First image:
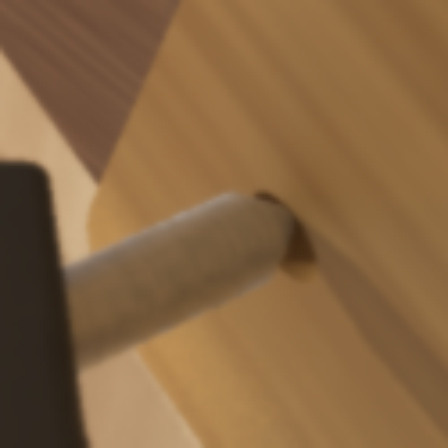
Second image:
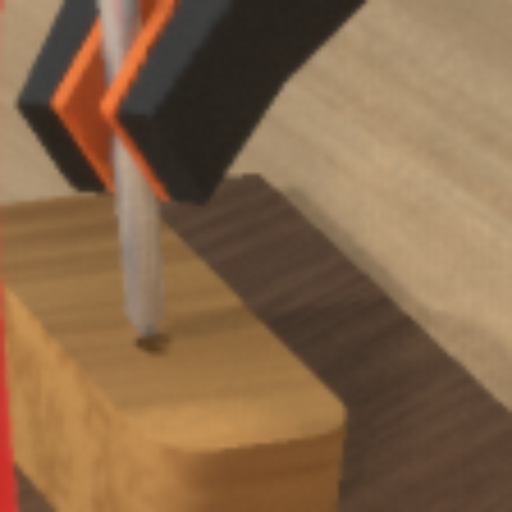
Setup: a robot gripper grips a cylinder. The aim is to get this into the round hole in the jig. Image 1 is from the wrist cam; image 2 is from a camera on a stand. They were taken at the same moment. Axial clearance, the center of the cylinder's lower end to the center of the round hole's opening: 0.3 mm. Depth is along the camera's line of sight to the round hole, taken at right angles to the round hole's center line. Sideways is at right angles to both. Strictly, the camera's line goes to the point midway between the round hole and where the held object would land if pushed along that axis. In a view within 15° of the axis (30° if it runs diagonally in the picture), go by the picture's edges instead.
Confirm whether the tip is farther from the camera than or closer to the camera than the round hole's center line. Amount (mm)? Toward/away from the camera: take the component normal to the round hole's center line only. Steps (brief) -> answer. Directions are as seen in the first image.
The first image: tip at (284,220), round hole at (283,237)
The second image: tip at (148,335), round hole at (157,344)
Let g be the gap along the axis, d the offset away from the first image's camera, and s the offset downward in the first image
s ≈ -0.7 mm
In the first image it looks -0.5 mm out along the axis: 0.9 g + 0.45 d = -0.5
In the second image it looks 1.0 mm out along the axis: 0.88 g - 0.45 d + 0.13 s = 1.0
Solving: g = 0.3 mm, d = -1.8 mm
Final answer: 1.8 mm closer
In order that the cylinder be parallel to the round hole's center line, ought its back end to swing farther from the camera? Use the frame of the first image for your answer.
yes
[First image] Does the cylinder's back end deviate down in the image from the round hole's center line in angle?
no
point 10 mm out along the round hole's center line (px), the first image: (136,336)
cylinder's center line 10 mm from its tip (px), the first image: (141,287)
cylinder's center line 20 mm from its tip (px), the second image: (134,175)
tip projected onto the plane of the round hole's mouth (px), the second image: (148,337)
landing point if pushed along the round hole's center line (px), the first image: (288,217)
